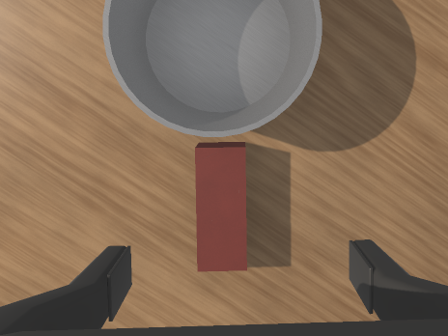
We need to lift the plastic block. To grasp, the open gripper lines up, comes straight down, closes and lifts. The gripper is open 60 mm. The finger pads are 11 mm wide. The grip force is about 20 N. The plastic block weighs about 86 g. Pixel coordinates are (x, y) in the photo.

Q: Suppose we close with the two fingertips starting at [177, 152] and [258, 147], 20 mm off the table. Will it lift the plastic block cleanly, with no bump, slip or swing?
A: Yes.
